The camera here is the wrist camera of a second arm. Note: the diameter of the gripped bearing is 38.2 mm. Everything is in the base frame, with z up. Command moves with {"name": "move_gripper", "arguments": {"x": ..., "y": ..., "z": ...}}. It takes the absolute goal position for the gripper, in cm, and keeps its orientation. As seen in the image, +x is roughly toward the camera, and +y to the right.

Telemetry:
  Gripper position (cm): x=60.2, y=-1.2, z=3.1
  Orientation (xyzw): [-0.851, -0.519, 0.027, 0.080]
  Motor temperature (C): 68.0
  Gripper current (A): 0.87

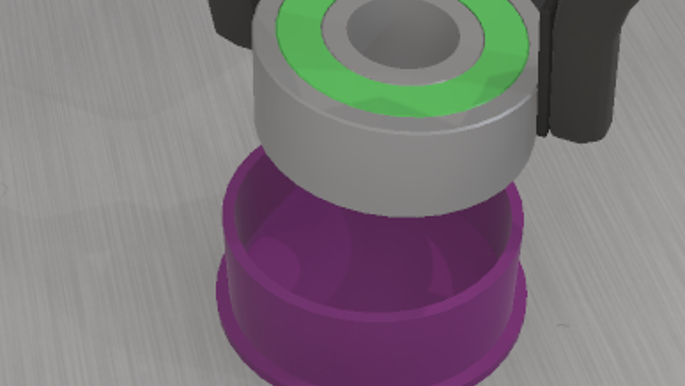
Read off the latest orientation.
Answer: [-0.851, -0.519, 0.027, 0.080]

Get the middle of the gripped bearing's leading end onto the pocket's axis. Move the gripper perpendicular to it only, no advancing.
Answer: {"name": "move_gripper", "arguments": {"x": 60.9, "y": -1.5, "z": 3.1}}
